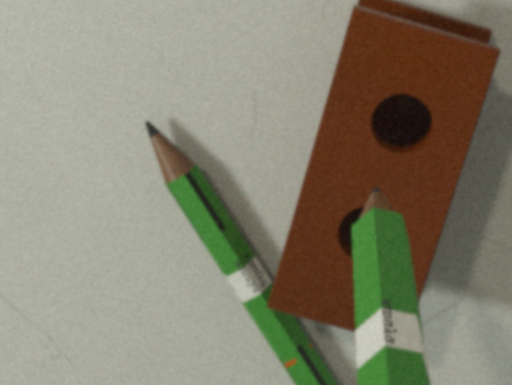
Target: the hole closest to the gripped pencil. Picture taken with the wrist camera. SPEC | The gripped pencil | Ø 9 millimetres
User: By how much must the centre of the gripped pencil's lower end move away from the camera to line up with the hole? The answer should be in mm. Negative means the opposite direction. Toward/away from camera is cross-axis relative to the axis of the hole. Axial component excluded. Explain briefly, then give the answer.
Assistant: Leading end at [376, 189], hole at [401, 123]
Gap along the axis ≈ 32.2 mm
Pushed straight in, it lands at [384, 134]
Its miss has a component of 12.8 px further from the camera
Scale that way ≈ 4.78 px/mm
Offset = 12.8 / 4.78 = 2.7 mm
Answer: -2.7
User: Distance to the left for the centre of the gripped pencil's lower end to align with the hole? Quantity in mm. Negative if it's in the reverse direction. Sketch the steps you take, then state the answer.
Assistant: Leading end at [376, 189], hole at [401, 123]
Gap along the axis ≈ 32.2 mm
Pushed straight in, it lands at [384, 134]
Its miss has a component of 16.2 px to the left
Scale that way ≈ 4.96 px/mm
Offset = 16.2 / 4.96 = 3.3 mm
Answer: -3.3
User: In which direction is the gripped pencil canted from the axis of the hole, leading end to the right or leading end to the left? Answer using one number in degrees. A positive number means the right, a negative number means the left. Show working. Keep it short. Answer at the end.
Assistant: Leading end at [376, 189]
30 mm back along its center line: [386, 291]
If it were straight, that would be at [365, 265]
The difference has a component of 23.7 px to the right
At about 7.43 px/mm, that's 23.7 / 7.43 = 3.2 mm
Its back end leans asin(3.2 / 30) = 6° that way, so its leading end points to the left
Answer: -6
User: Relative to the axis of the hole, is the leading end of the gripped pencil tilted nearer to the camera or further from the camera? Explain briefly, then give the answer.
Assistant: If it were straight, the gripped pencil would be seen about 20° from end-on
It's seen about 27° from end-on
Its back end leans 27 - 20 = 7° further from the camera, so its leading end points nearer to the camera
Answer: nearer
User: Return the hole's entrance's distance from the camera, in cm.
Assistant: 18.1 cm
